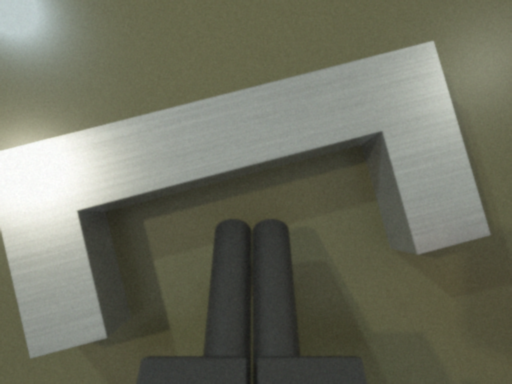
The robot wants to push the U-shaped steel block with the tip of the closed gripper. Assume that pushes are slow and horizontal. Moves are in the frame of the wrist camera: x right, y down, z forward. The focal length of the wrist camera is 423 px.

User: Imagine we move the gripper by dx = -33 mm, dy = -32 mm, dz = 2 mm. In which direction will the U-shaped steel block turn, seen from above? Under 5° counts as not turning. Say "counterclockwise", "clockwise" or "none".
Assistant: clockwise

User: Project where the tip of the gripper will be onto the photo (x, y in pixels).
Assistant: (137, 127)
